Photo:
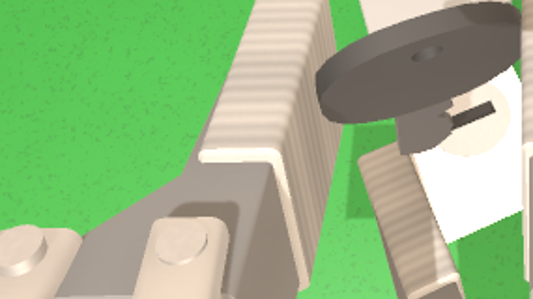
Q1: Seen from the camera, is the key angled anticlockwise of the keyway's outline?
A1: No

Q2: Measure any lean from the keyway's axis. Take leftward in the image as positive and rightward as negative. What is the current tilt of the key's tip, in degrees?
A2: 3°

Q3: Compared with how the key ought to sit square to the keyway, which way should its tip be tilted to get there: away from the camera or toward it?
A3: Toward it

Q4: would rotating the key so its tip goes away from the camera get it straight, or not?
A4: no

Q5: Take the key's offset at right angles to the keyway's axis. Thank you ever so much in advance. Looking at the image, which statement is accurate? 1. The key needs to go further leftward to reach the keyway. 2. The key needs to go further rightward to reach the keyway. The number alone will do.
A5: 2

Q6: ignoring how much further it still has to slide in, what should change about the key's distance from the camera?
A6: make it farther

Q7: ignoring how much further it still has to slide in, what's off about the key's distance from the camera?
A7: it's too close

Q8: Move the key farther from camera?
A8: Yes

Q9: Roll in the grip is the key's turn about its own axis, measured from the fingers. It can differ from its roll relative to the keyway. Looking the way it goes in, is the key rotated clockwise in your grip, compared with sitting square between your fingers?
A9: No

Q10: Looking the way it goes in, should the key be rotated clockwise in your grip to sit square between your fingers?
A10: Yes

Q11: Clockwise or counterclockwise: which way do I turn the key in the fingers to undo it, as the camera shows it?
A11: clockwise
